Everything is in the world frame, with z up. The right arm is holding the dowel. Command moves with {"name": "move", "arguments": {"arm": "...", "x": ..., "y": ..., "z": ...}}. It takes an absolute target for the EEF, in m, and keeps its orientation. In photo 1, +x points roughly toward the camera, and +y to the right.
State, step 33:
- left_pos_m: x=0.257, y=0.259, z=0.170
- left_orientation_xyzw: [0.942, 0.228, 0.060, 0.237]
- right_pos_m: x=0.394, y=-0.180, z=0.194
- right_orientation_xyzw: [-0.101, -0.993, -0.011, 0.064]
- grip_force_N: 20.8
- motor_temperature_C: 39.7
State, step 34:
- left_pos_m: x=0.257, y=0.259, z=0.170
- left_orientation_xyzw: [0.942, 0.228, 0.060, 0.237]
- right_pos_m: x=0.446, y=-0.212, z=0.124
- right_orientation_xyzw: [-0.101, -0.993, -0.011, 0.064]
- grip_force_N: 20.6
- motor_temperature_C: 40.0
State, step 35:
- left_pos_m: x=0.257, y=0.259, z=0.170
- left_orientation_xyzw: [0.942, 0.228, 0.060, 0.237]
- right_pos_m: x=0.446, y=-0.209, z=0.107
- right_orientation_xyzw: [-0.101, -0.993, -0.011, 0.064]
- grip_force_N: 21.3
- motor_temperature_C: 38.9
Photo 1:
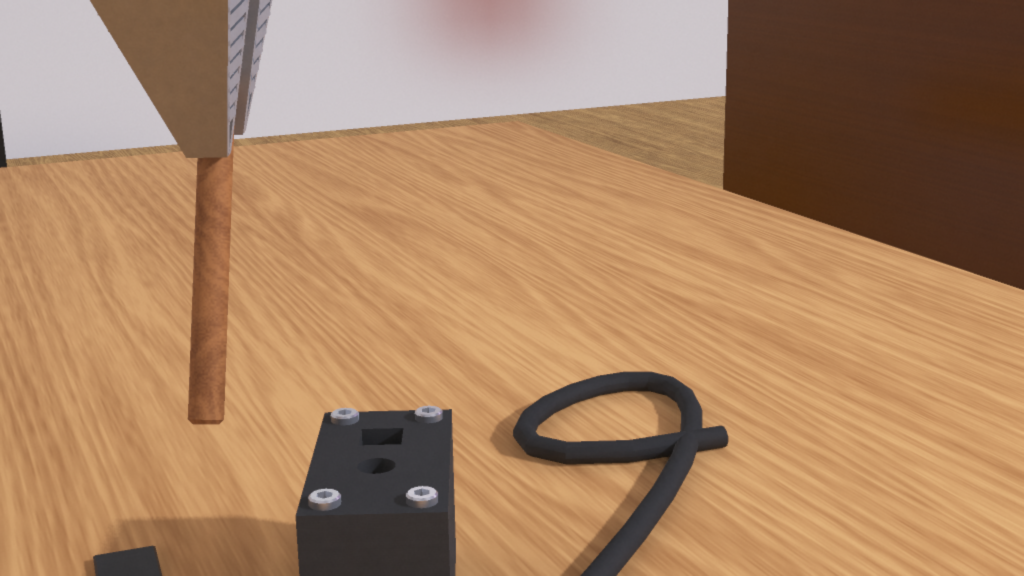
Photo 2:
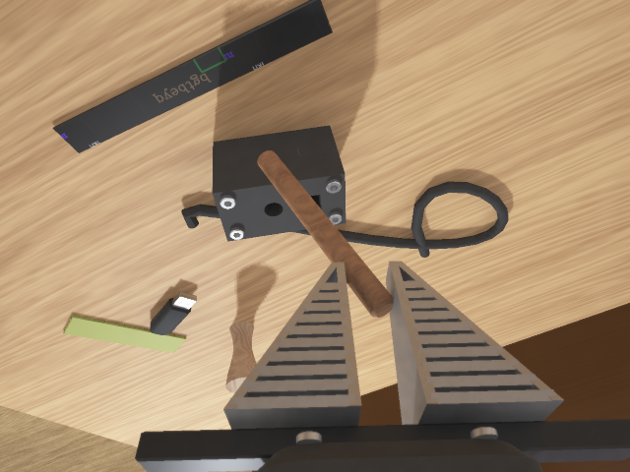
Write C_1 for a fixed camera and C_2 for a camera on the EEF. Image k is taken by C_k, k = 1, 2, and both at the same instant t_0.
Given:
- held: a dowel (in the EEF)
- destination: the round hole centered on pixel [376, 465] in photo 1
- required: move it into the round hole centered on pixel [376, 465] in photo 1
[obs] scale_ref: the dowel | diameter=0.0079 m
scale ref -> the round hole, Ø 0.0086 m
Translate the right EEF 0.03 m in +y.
{"name": "move", "arguments": {"arm": "right", "x": 0.446, "y": -0.179, "z": 0.107}}
